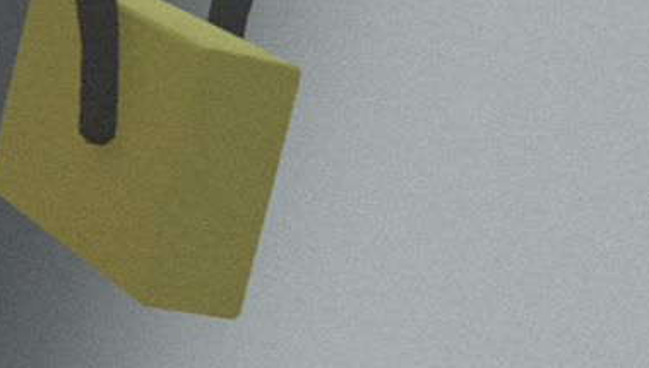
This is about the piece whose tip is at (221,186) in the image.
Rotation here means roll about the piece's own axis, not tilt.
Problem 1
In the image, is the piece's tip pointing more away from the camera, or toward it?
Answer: Toward
